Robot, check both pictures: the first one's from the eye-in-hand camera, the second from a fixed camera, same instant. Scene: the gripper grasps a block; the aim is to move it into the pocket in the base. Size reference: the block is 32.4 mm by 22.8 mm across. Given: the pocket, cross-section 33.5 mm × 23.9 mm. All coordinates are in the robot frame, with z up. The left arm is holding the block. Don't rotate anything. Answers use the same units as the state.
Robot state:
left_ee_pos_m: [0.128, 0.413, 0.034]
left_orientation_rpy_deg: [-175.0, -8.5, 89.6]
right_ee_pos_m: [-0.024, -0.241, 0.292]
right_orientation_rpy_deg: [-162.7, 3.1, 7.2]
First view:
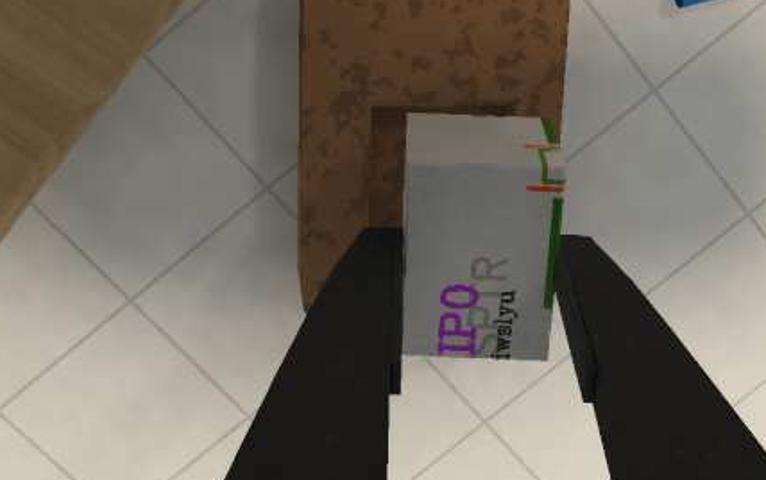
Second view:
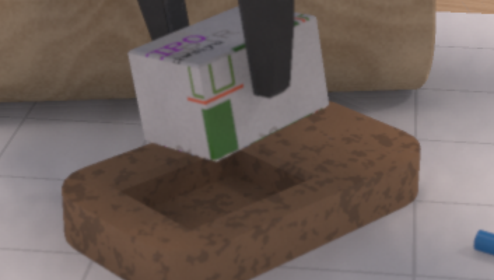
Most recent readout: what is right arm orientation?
[-162.7, 3.1, 7.2]

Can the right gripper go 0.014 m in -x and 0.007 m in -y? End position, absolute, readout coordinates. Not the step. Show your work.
Now at [-0.024, -0.241, 0.292]
Move by [-0.014, -0.007, 0.000]
x: -0.024 - 0.014 = -0.038
y: -0.241 - 0.007 = -0.248
z: 0.292 + 0.000 = 0.292
Answer: [-0.038, -0.248, 0.292]
